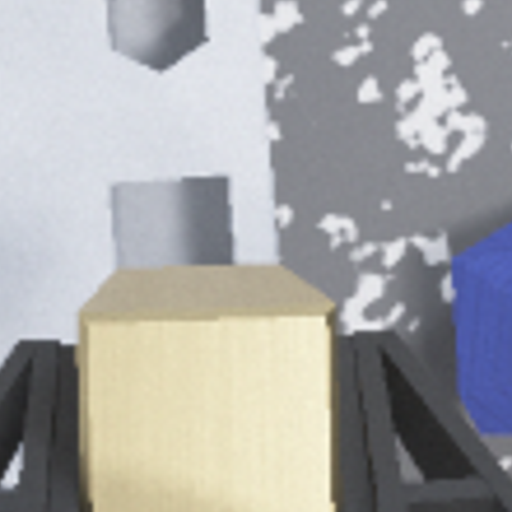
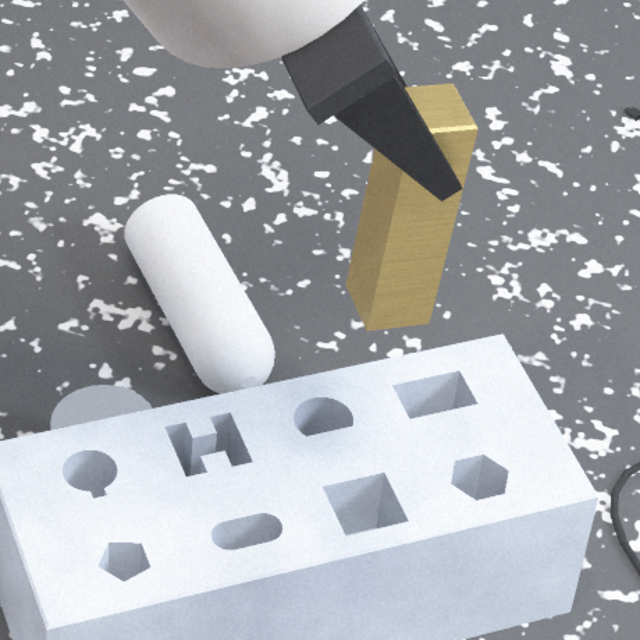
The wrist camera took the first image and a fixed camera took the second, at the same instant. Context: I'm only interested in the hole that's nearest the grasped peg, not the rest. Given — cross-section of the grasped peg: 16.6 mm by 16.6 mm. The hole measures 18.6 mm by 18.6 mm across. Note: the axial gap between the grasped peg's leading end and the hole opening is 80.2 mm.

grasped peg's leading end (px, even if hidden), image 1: [199, 343]
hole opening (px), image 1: [173, 238]
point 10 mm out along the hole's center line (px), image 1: [172, 244]
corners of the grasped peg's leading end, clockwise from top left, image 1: [124, 273], [270, 269], [274, 412], [127, 416]
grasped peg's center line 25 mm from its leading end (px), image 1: [202, 370]
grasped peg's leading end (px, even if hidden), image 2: [386, 306]
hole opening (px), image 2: [365, 503]
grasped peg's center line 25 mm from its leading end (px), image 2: [404, 231]
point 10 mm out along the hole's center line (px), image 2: [368, 479]
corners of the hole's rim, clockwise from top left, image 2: [322, 486], [384, 472], [409, 521], [345, 536]
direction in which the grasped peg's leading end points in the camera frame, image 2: [-0.15, 0.72, 0.68]
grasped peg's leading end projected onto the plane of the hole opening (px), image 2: [358, 516]
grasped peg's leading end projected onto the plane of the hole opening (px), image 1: [199, 259]

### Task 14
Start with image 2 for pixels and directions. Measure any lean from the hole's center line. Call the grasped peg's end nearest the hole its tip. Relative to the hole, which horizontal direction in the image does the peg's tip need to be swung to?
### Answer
Right

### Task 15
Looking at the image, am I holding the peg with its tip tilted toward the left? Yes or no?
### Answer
Yes

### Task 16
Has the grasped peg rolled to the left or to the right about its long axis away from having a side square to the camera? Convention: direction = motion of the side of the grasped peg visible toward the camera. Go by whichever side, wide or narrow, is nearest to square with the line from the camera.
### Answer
right

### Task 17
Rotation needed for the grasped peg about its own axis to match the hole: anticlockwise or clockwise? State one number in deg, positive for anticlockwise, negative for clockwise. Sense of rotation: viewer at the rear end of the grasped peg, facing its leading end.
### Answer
3

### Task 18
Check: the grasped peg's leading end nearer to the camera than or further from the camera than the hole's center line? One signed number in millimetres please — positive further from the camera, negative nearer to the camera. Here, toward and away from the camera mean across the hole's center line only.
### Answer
-4.9

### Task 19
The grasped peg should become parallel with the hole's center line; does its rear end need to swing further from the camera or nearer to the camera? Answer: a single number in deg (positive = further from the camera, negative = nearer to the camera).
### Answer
-1

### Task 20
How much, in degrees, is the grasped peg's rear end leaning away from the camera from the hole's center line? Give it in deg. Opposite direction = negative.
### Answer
1

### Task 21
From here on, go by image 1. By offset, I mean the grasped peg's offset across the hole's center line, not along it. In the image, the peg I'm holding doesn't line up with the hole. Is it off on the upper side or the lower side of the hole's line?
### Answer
lower
